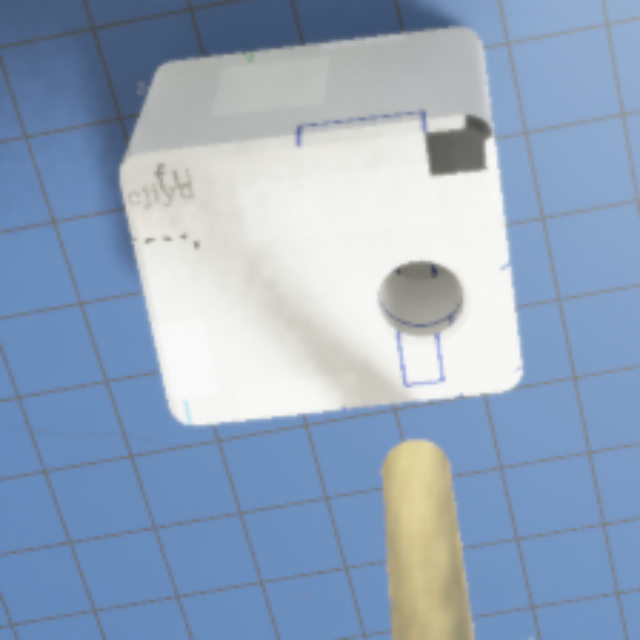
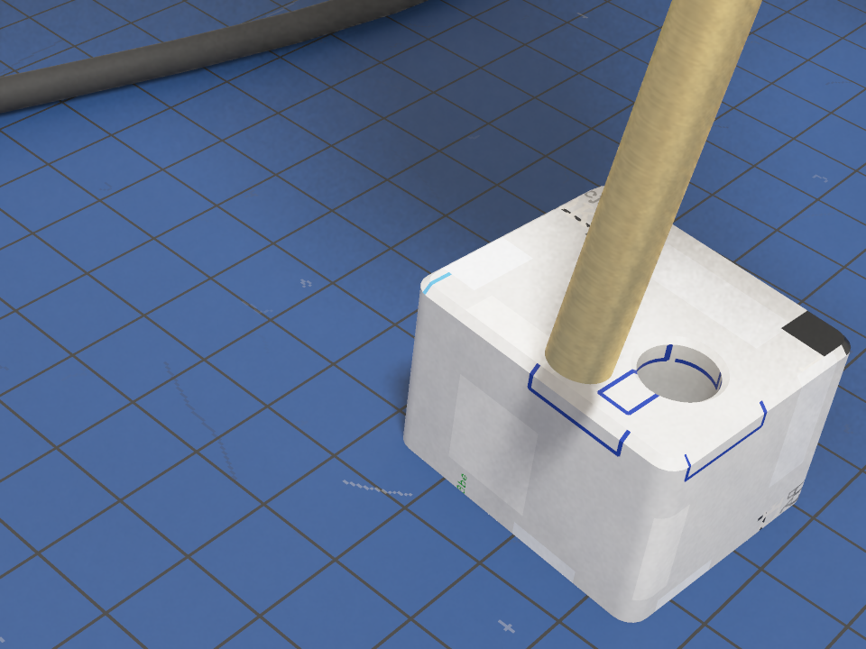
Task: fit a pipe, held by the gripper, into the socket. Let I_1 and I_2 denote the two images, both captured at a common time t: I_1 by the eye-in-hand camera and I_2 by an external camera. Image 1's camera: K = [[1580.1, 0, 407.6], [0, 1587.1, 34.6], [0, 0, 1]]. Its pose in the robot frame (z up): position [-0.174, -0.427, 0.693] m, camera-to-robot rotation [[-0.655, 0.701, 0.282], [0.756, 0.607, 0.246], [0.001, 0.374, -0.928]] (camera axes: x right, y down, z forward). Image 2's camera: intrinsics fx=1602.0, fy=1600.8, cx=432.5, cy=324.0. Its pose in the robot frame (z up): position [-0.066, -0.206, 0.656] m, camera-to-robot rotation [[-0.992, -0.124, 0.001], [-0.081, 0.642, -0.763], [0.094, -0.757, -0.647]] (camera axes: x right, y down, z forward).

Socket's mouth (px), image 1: (420, 302)
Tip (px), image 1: (416, 471)
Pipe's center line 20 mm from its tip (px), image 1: (425, 563)
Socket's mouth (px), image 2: (680, 368)
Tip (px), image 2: (579, 360)
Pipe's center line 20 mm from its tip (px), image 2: (632, 221)
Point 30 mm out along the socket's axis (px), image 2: (731, 172)
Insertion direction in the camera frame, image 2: [-0.09, 0.76, 0.65]
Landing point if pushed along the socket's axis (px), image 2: (567, 416)
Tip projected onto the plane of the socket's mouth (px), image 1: (415, 426)
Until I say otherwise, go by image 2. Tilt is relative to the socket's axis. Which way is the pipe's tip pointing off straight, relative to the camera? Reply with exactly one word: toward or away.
toward
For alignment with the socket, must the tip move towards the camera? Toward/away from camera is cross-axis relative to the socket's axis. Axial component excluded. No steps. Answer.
No
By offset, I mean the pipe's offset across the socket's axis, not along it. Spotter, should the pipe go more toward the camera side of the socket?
No
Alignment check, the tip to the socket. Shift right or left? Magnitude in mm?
12.0 mm right
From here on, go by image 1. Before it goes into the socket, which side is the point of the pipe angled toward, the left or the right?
It's angled toward the left.
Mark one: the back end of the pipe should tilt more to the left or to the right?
left
